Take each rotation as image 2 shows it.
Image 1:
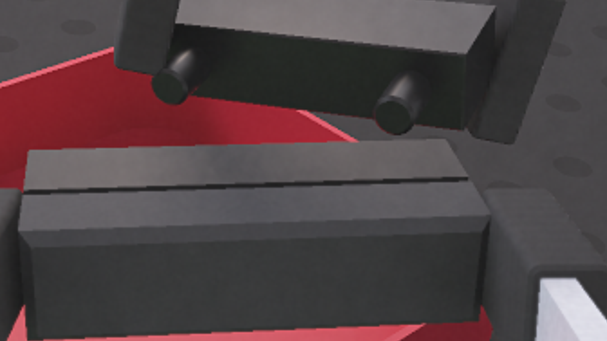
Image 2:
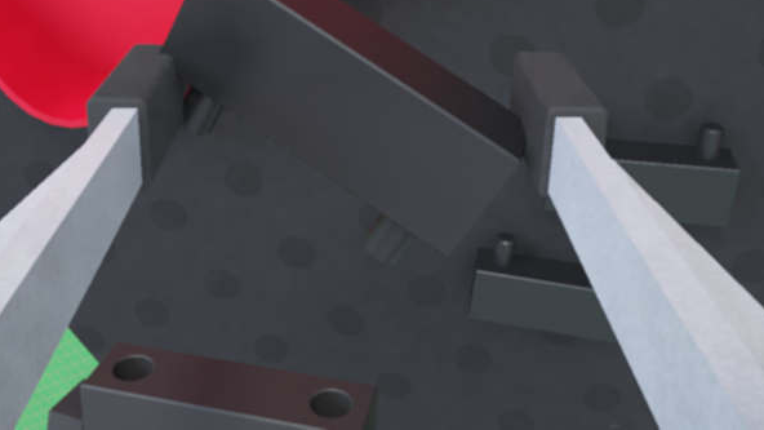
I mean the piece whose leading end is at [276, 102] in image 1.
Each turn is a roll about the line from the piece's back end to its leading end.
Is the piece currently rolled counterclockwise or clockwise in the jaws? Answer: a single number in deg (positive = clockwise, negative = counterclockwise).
+20
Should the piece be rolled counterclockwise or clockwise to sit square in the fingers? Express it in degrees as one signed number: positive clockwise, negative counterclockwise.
-20
